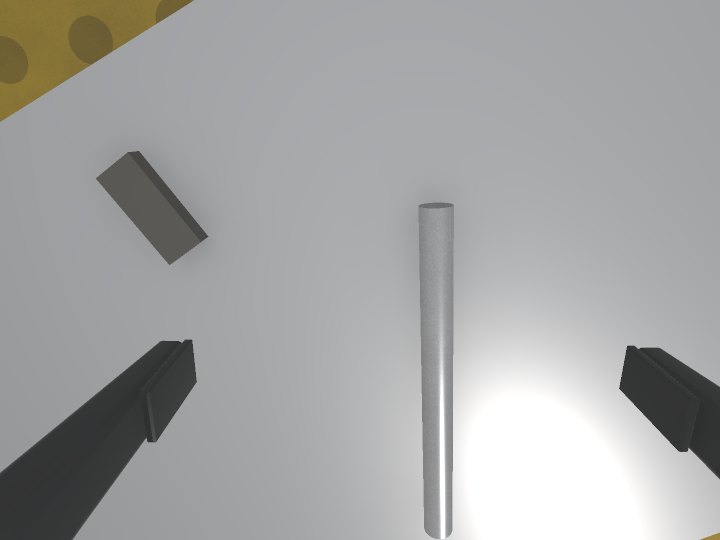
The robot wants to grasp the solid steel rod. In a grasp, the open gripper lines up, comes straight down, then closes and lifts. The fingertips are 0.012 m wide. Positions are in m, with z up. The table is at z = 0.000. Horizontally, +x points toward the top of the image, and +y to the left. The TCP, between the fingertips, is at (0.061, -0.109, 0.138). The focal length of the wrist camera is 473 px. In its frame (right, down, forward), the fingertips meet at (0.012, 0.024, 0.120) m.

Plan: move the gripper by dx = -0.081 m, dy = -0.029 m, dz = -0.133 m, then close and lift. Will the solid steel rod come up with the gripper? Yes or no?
Yes

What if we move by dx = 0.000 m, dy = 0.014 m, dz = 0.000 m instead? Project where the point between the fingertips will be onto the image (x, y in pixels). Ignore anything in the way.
(353, 363)

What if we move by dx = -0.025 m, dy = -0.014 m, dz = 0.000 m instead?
(455, 448)

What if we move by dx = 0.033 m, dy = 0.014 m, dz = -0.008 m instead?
(352, 226)

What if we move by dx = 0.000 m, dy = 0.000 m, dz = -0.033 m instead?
(399, 313)

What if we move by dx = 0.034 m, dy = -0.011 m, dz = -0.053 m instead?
(430, 198)

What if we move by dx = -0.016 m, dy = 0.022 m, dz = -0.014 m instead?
(327, 389)

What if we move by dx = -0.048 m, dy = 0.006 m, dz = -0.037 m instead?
(377, 435)

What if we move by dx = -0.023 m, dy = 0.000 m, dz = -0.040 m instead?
(396, 367)
